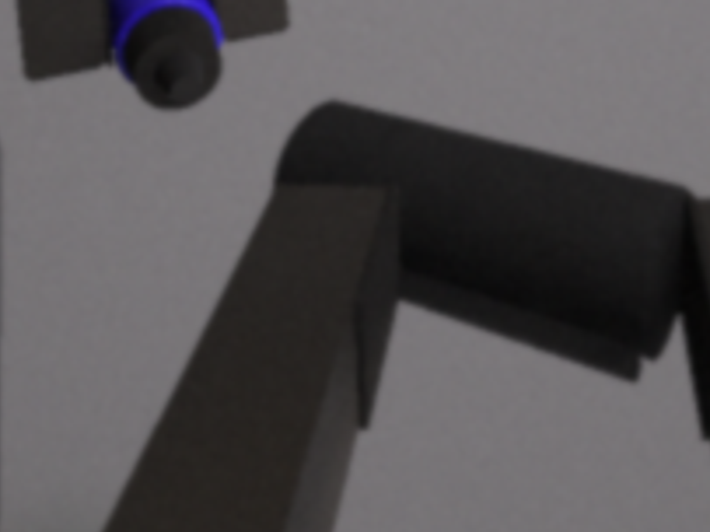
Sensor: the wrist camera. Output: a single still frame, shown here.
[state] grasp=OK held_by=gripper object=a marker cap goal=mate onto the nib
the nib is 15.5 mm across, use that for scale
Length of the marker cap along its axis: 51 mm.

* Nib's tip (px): [186, 90]
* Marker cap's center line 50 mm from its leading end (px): [665, 269]
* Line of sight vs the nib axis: 27 deg
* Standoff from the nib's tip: 31.3 mm
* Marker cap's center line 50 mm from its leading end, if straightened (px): [477, 448]
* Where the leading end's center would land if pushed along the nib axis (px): [264, 74]
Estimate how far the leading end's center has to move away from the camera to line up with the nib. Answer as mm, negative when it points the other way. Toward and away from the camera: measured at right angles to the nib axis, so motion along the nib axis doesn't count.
-4.0
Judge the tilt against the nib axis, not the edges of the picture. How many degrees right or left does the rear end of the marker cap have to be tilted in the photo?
33° left.
